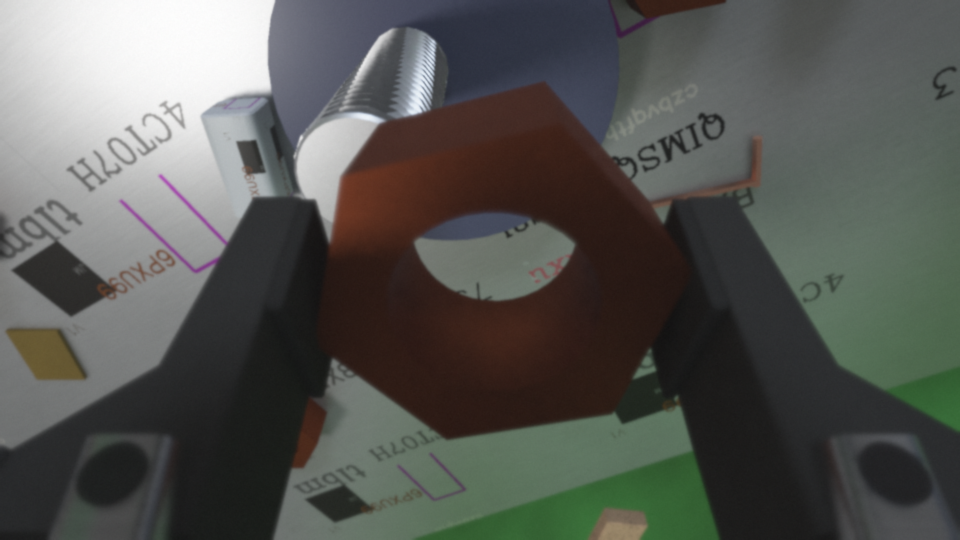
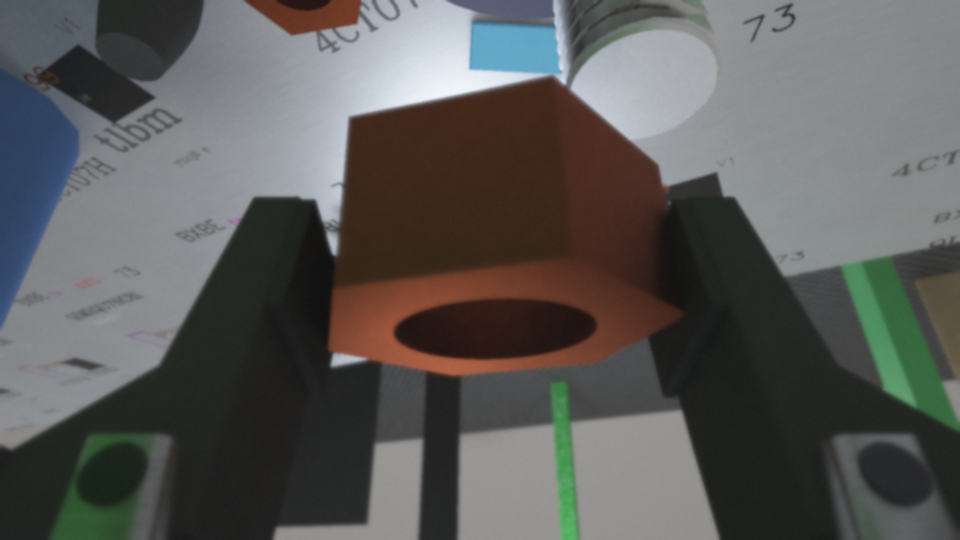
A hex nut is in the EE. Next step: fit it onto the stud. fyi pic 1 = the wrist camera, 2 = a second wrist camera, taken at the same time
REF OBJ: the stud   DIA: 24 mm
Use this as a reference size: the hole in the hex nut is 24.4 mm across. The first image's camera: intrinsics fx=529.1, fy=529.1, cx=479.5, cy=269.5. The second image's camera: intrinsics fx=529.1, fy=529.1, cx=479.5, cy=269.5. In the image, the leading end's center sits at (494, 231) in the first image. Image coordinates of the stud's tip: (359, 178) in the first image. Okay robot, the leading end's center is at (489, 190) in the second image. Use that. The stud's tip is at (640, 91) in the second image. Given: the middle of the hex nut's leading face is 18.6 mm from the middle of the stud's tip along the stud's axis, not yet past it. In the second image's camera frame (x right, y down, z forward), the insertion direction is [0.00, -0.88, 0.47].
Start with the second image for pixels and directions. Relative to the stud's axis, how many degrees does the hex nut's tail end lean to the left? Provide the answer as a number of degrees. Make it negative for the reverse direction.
-1
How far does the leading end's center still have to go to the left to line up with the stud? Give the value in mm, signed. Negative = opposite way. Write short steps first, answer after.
Leading end at (489, 190), stud at (640, 91)
Gap along the axis ≈ 18.6 mm
Pushed straight on, it lands at (488, 91)
Its miss has a component of 152.4 px to the left
Scale that way ≈ 6.67 px/mm
Offset = 152.4 / 6.67 = 22.8 mm
Answer: -22.8
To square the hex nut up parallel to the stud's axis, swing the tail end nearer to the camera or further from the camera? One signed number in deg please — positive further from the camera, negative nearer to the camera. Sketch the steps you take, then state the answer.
If it were straight, the hex nut would be seen about 54° from end-on
It's seen about 58° from end-on
Its tail end leans 58 - 54 = 4° further from the camera, so its leading end points nearer to the camera
Answer: -4
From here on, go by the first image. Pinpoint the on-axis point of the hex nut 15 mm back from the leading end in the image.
(493, 285)
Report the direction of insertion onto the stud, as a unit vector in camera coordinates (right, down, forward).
[0.00, -0.56, 0.83]
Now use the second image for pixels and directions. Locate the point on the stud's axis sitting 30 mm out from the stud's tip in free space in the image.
(674, 263)
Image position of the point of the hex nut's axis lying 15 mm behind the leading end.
(493, 292)
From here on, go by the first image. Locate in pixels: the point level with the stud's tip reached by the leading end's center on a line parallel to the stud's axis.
(492, 178)
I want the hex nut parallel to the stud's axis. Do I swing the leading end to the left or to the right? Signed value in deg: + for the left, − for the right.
3
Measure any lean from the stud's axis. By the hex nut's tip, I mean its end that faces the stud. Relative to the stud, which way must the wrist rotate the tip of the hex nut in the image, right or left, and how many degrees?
Left, 3 degrees
